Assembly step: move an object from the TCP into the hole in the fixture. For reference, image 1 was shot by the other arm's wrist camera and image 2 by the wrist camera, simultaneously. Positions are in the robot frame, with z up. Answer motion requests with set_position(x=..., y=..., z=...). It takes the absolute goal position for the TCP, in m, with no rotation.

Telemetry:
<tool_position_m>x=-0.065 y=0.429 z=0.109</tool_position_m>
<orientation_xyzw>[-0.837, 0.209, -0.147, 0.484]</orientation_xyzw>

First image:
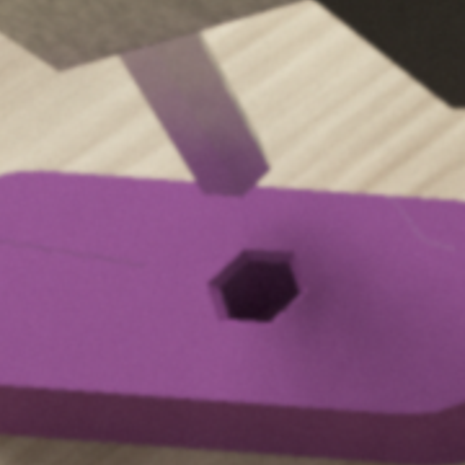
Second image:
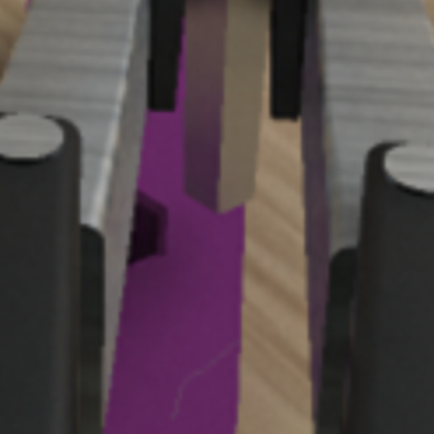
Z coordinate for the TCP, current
0.109 m
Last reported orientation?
[-0.837, 0.209, -0.147, 0.484]
